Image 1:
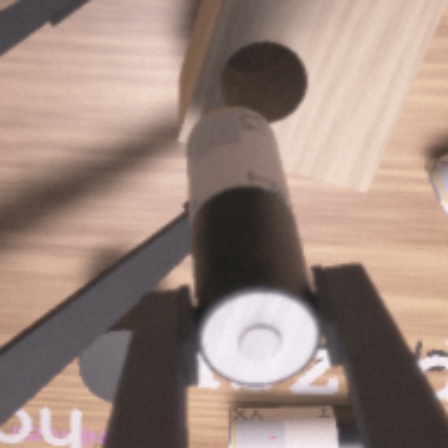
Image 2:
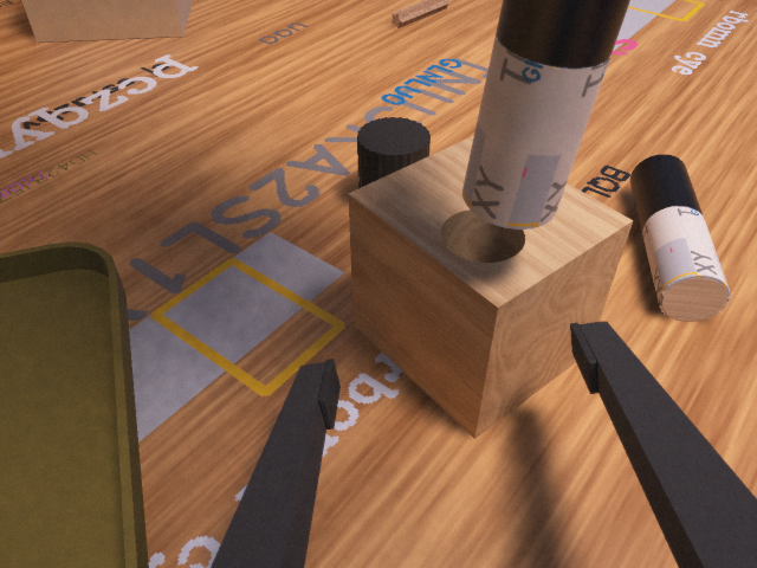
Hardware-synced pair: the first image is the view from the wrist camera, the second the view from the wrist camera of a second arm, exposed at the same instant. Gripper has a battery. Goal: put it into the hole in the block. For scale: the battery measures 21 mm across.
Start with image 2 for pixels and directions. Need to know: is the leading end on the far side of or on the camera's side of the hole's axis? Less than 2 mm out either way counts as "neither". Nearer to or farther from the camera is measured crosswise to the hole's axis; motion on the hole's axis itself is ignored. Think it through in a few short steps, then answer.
Image 2: leading end at [509, 199], hole at [482, 234]
Image 1: leading end at [231, 147], hole at [264, 83]
Let g be the gap along the axis, d the offset away from image 2's camera, and s the offset to the right in image 2
s ≈ 4.9 mm
In image 2 it looks 8.3 mm out along the axis: 0.78 g + 0.62 d - 0.01 s = 8.3
In image 1 it looks -10.7 mm across the axis (right is positive): 0.99 d + 0.13 s = -10.7
Solving: g = 19.8 mm, d = -11.5 mm
Answer: Camera's side

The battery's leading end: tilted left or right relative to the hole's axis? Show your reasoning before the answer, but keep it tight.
Leading end at [509, 199]
30 mm back along its center line: [544, 73]
If it were straight, that would be at [530, 70]
The difference has a component of 13.9 px right
At about 5.4 px/mm, that's 13.9 / 5.4 = 2.6 mm
Its rear end leans asin(2.6 / 30) = 5° that way, so its leading end points left
Answer: Left

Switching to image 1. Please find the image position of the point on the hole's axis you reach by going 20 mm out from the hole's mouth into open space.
[270, 112]

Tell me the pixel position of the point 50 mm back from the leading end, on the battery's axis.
[249, 271]

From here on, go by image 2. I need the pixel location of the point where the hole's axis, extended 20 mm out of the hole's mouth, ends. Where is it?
[492, 168]

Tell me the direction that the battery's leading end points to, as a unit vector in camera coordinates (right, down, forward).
[-0.08, 0.70, 0.70]

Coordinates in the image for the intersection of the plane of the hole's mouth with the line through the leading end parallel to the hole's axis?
[498, 266]

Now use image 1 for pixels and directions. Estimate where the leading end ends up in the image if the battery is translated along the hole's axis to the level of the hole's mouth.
[227, 117]

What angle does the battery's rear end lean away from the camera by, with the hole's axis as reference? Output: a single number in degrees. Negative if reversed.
5

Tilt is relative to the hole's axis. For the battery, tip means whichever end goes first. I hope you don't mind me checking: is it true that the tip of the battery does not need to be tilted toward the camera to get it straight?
Yes
